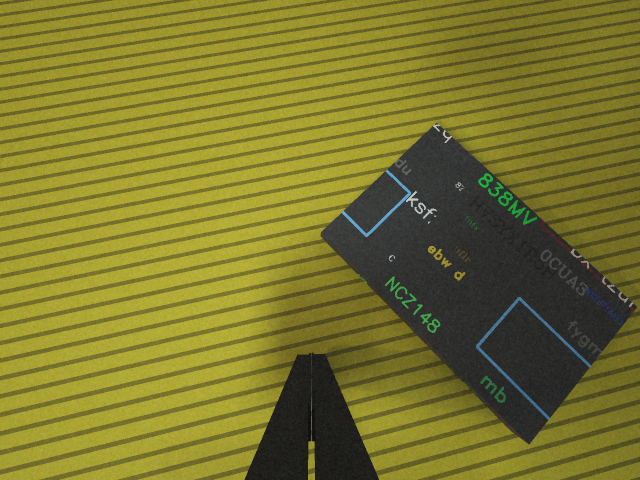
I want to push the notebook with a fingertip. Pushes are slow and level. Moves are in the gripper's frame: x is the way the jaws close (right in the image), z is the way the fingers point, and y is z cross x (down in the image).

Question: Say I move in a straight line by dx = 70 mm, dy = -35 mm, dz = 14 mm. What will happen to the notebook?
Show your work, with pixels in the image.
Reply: The push goes from [311, 367] to [446, 287].
In the image, it goes mostly right.
The center of mass is at [471, 269].
The push's line passes through the center of mass.
Pushing right, through the center of mass, slides it with almost no turn.
Answer: It slides along with almost no turn.
